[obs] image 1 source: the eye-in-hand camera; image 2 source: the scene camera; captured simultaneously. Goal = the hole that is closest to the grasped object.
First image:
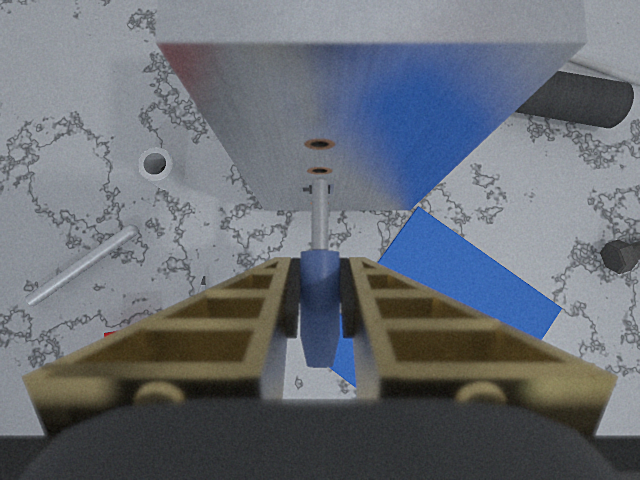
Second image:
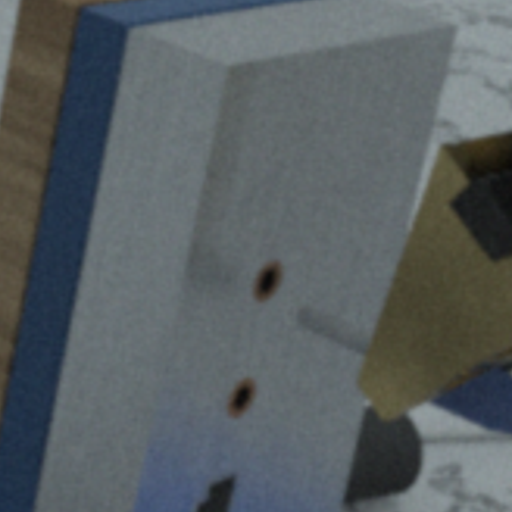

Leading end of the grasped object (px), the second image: [302, 314]
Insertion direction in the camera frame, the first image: [0.00, -0.99, 0.13]
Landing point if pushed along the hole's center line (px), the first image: [319, 148]
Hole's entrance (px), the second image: [267, 281]
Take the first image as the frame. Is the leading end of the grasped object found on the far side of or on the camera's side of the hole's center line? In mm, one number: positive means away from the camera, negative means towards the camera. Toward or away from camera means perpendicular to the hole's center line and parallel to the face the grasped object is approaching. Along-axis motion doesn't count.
3
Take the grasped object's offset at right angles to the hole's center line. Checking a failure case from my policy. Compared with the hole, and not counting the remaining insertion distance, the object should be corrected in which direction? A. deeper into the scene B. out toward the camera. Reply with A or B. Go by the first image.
B
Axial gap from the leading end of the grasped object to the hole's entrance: 8 mm
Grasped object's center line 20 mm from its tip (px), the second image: [405, 360]
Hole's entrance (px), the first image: [319, 144]
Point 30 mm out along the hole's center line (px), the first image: [319, 269]
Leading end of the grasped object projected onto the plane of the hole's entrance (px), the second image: [264, 297]
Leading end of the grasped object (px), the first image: [319, 179]
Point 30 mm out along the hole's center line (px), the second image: [421, 348]
